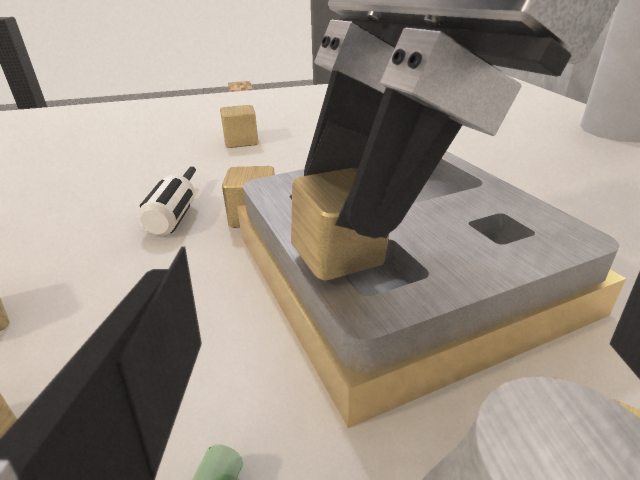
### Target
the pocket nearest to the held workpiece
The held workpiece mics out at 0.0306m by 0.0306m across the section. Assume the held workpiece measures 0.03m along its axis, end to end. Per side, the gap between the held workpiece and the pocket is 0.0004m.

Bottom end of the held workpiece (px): (336, 252)
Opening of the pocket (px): (378, 265)
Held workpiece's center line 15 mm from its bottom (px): (339, 221)
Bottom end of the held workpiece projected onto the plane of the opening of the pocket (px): (336, 258)
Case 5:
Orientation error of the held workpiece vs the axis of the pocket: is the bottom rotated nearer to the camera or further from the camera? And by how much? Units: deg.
2 degrees further
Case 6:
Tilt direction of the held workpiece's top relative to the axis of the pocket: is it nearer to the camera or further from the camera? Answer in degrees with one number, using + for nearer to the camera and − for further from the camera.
+2
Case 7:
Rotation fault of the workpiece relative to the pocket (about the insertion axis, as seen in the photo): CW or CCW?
CCW
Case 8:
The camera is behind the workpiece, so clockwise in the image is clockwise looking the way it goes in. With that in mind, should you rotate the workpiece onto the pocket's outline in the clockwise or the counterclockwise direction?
Rotate it in the clockwise direction.
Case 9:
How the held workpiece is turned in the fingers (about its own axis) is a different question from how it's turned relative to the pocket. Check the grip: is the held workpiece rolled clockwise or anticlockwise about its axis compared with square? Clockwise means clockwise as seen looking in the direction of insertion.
Anticlockwise
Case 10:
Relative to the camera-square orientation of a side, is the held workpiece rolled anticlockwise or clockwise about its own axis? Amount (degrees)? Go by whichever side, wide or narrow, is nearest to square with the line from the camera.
32 degrees anticlockwise
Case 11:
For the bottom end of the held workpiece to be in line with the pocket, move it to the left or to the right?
Right
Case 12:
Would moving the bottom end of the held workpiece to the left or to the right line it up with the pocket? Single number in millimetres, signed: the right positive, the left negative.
+17.1
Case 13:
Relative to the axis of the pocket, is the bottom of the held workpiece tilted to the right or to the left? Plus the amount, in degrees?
5 degrees left
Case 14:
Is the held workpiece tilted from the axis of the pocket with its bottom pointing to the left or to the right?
Left
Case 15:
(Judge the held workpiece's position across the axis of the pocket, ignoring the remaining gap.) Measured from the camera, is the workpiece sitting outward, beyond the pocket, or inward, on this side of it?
Outward
